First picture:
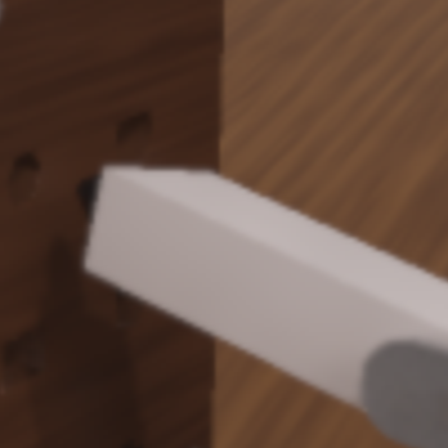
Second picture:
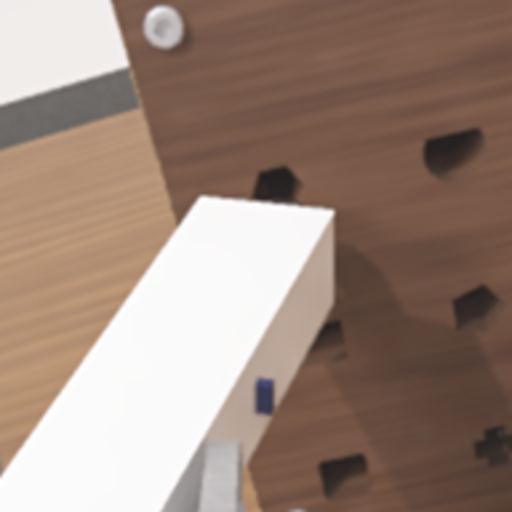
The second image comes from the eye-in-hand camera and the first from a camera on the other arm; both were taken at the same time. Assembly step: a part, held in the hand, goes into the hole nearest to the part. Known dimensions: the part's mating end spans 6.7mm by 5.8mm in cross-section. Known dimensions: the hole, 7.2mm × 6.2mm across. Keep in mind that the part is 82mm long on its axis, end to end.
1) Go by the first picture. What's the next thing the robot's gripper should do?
Swing the part's back end 7.4 degrees up in the image and 16.2 degrees away from the camera, pivoting on its leading end. Roll it 12.2 degrees counterclockwise, as seen from its back end. Move the part 0.7 mm down in the image and 1.7 mm towards the camera. Then guide it straight in.
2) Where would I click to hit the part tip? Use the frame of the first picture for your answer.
(84, 188)
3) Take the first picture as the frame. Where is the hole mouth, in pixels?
(24, 179)
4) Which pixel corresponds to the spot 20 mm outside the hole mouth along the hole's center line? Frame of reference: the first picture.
(163, 216)
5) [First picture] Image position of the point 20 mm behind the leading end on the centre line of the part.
(192, 241)
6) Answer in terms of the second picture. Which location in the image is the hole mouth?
(278, 191)
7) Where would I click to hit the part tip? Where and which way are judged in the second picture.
(294, 208)
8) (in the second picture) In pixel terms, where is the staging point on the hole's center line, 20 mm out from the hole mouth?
(282, 249)
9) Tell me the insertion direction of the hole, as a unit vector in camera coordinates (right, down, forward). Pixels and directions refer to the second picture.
[-0.05, -0.57, 0.82]
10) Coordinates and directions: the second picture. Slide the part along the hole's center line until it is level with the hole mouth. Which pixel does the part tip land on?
(291, 188)
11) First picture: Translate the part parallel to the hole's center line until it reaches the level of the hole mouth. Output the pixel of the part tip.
(33, 175)
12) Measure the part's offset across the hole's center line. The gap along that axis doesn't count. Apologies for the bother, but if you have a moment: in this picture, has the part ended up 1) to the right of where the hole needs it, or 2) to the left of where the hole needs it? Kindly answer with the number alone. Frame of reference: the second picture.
1
